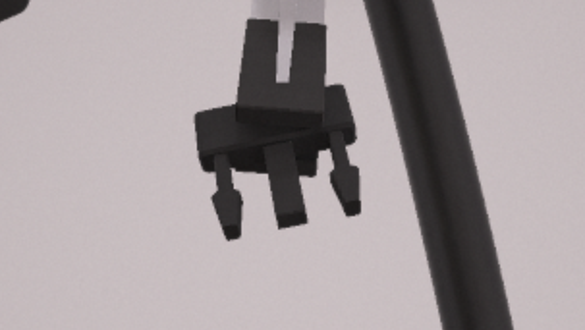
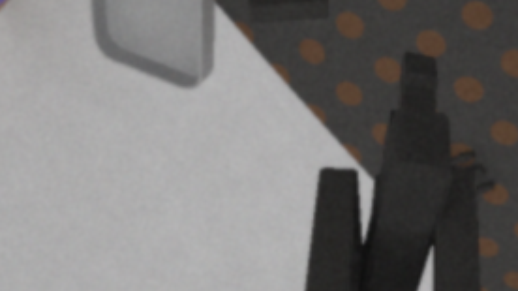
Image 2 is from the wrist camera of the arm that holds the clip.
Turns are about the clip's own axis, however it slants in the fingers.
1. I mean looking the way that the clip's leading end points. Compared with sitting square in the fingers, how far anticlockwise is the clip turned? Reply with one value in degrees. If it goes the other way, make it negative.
-10.9
